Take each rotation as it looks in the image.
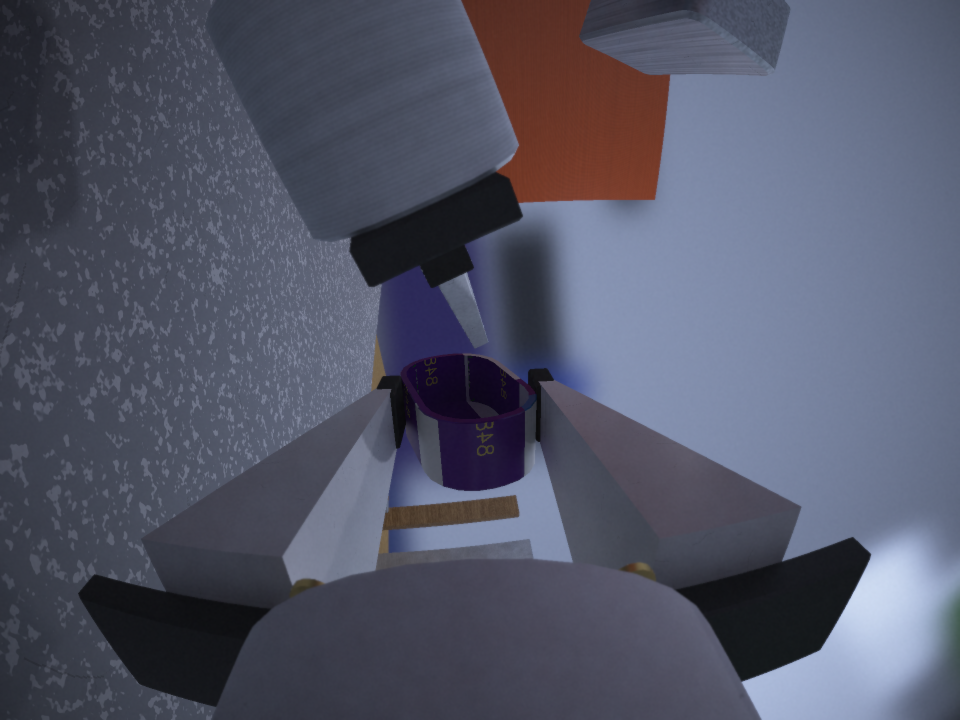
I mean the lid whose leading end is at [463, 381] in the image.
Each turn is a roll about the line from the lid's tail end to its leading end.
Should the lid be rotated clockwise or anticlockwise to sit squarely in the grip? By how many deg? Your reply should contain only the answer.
18.6° clockwise
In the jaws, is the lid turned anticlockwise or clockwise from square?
Anticlockwise
